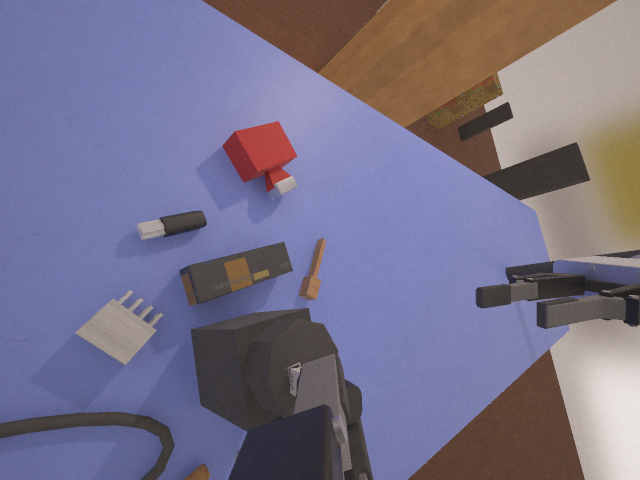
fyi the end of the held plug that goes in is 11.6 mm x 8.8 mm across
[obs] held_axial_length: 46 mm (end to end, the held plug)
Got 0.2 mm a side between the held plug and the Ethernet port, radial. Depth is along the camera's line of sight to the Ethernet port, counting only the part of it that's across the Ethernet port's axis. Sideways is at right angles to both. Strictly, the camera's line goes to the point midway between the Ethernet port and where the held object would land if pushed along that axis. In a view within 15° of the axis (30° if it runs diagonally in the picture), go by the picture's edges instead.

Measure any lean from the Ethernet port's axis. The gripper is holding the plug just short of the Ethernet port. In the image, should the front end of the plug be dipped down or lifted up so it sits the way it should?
down
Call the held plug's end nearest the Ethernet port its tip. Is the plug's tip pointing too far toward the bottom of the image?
No
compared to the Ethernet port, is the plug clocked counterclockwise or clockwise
clockwise
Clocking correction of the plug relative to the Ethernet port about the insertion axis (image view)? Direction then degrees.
CCW 12 deg
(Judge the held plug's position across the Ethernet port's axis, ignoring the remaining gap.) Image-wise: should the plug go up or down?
Up
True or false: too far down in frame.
True
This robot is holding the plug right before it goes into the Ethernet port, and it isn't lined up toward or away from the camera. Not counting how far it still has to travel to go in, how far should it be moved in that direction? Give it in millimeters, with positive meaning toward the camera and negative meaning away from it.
-1.5 mm
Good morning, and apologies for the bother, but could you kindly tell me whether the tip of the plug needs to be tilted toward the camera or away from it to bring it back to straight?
Toward
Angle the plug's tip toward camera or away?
toward
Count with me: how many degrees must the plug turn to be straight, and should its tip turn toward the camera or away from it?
9 degrees, toward the camera.
